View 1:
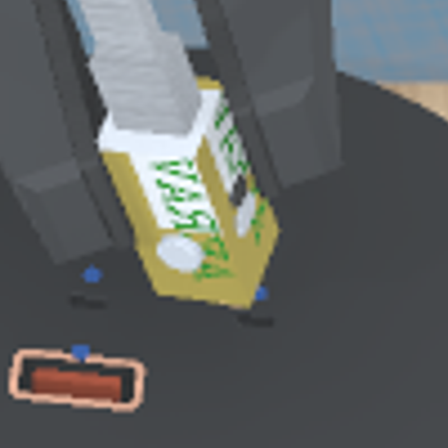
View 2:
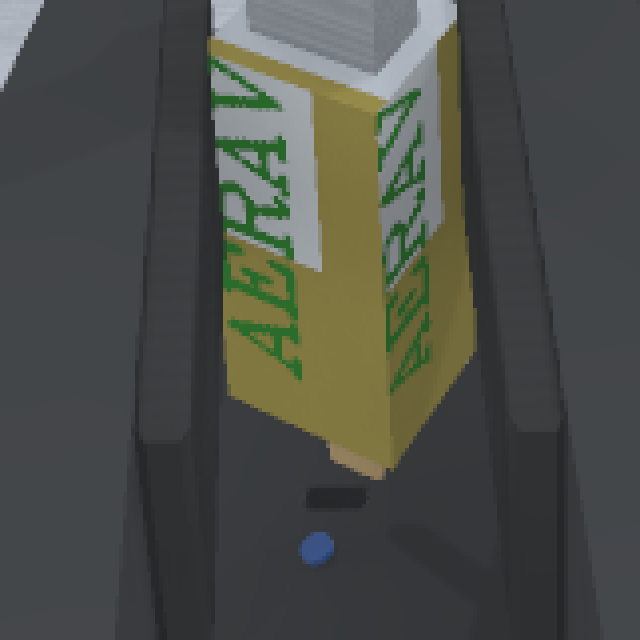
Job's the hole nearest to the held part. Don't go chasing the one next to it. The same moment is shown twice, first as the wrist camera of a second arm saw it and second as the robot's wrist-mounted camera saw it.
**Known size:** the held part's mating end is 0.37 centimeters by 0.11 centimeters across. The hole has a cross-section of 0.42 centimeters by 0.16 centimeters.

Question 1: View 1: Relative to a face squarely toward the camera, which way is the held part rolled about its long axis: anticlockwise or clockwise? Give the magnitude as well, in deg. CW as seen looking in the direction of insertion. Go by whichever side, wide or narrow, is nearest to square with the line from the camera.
Hard to tell from this view: probably between 68° clockwise and 26° clockwise. I'd look again from closer, or from another side.
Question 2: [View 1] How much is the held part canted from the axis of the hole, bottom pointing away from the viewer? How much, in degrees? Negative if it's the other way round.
6
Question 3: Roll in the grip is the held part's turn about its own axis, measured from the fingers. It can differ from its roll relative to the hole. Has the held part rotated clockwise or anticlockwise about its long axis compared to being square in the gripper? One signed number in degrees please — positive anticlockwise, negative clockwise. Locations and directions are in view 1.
-32
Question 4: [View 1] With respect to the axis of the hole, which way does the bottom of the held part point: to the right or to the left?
right
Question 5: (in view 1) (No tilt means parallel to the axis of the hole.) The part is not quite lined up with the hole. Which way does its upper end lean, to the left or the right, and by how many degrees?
To the left, 17°
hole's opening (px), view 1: x=255, y=319
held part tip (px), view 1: x=233, y=302
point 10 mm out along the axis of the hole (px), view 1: x=263, y=260
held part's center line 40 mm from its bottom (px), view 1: x=140, y=66
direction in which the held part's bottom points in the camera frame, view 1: [0.25, 0.54, 0.81]
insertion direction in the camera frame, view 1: [-0.06, 0.61, 0.79]
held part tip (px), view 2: x=357, y=464
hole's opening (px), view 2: x=334, y=497
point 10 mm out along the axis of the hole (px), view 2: x=275, y=384
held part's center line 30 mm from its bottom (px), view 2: x=335, y=65
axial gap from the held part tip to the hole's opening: 2.8 mm
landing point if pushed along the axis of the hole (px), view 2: x=373, y=495
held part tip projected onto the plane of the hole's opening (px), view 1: x=231, y=318
